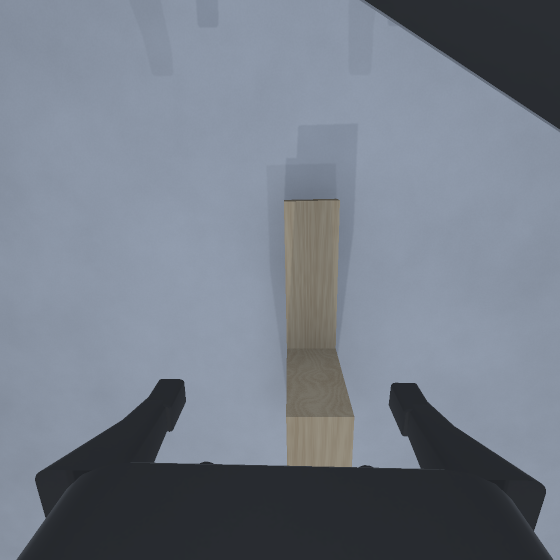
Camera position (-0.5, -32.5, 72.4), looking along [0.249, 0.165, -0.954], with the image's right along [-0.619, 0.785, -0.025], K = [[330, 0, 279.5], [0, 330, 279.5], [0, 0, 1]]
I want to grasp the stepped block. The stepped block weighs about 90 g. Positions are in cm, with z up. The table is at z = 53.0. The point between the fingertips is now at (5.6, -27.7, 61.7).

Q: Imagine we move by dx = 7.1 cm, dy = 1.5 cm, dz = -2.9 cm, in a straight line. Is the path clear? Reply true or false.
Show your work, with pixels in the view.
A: Path of the gripper's tip: (286, 392) to (225, 463)
Height above the table: 8.7 cm to 5.8 cm
After 3.7 cm, a finger hits the stepped block at (342, 424).
Answer: false

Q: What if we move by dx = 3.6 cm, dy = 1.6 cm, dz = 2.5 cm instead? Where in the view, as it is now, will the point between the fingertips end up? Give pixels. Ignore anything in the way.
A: (257, 534)

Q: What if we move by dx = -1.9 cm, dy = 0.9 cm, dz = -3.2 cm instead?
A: (329, 333)
